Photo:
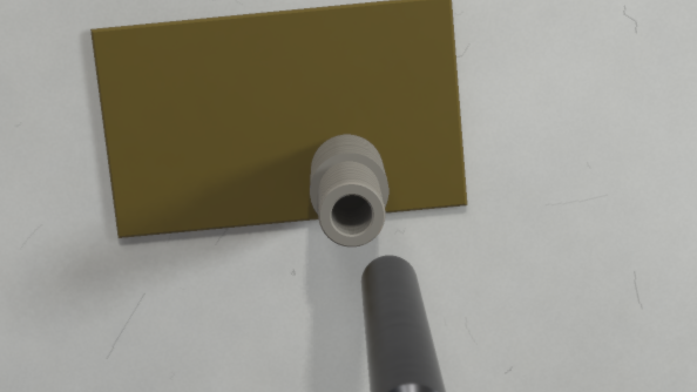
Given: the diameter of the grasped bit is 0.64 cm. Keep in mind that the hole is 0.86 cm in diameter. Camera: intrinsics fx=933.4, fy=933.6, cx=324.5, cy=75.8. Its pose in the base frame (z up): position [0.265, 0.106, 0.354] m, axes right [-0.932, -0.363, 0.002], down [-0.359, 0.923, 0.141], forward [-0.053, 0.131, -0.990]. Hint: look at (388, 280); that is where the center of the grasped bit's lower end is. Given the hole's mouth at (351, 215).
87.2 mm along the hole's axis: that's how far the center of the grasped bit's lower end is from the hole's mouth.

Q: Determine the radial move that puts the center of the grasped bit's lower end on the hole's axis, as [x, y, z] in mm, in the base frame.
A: [-5.3, 17.6, 0.0]
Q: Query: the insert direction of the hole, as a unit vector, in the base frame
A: [0.00, 0.00, -1.00]
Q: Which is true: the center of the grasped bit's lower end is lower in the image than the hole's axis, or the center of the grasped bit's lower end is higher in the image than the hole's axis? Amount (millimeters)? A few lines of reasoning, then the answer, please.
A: Leading end at (388, 280), hole at (351, 215)
Gap along the axis ≈ 87.2 mm
Pushed straight in, it lands at (359, 129)
Its miss has a component of 86.2 px up in the image
Scale that way ≈ 4.69 px/mm
Offset = 86.2 / 4.69 = 18.4 mm
Final answer: 18.4 mm higher
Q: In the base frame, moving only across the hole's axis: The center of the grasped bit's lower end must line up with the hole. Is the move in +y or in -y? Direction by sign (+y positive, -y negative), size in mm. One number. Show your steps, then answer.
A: Move right ≈ -1.4 mm, along [-0.93, -0.36, 0.00]
Move down in the image ≈ 18.4 mm, along [-0.36, 0.93, 0.00]
y: -1.4 × -0.36 + 18.4 × 0.93 = 17.6 mm
Final answer: 17.6
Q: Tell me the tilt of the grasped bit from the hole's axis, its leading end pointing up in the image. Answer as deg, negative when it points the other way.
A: 0
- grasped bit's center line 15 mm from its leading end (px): (397, 334)
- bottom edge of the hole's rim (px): (351, 235)
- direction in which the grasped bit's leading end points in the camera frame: [0.01, -0.14, 0.99]
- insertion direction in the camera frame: [0.00, -0.14, 0.99]
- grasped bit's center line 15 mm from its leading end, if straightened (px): (399, 335)
